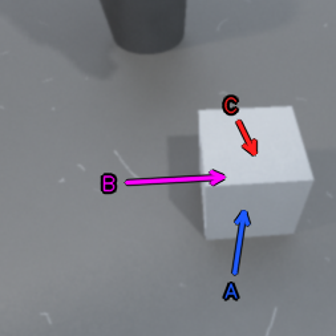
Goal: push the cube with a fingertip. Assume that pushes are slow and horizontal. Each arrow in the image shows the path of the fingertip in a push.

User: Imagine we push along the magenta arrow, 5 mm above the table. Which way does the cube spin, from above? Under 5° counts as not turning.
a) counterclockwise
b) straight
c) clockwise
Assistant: c
